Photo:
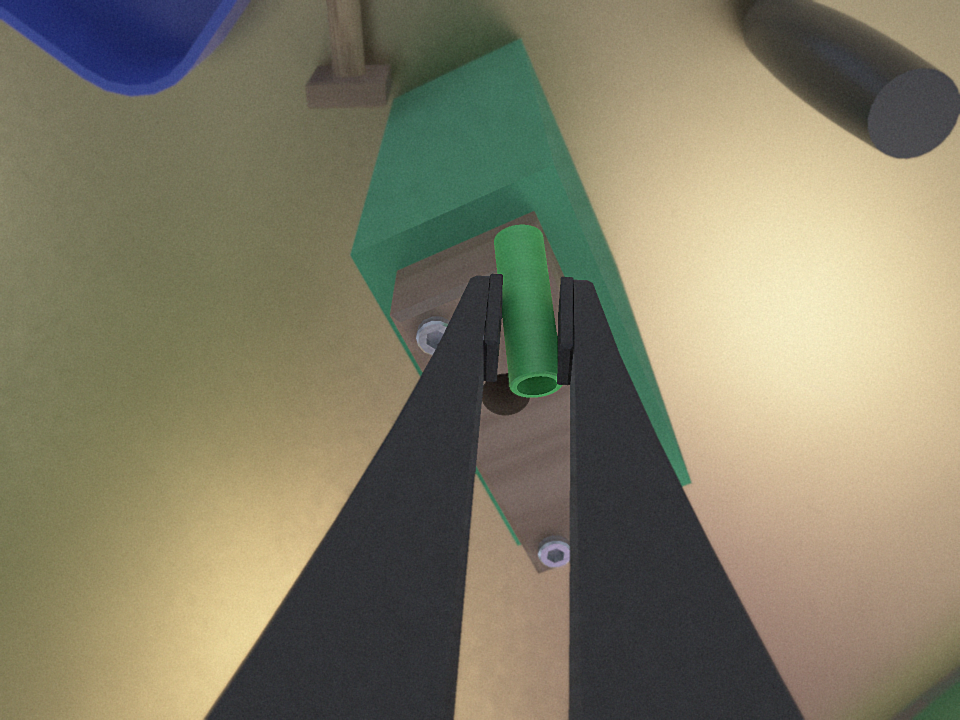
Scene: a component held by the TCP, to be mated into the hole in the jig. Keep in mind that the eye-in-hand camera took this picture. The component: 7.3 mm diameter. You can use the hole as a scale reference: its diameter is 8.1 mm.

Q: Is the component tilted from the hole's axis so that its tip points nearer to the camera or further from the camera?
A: nearer
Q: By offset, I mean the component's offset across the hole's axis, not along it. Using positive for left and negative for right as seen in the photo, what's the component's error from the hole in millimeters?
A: -4.1 mm
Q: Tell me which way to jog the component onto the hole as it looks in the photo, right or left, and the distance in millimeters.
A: Left, 4.1 millimeters
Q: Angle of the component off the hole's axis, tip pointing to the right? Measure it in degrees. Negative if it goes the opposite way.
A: -1
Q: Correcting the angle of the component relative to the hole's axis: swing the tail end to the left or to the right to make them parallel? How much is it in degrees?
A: 1 degree left
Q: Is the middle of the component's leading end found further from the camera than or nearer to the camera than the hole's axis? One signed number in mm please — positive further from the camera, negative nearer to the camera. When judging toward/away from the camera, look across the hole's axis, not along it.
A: -27.6
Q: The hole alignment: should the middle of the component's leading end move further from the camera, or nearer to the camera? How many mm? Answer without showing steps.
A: 27.6 mm further
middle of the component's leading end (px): (518,239)
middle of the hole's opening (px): (505,394)
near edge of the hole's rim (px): (503,373)
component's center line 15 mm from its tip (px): (529,327)
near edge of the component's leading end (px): (517,224)
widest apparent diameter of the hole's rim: 50 px
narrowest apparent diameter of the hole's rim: 42 px
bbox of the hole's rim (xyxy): [480, 373, 530, 415]
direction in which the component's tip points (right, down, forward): [-0.08, -0.87, 0.49]
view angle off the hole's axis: 32 degrees
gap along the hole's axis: 2.0 mm
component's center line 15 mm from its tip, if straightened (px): (524,283)
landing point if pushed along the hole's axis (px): (517,234)
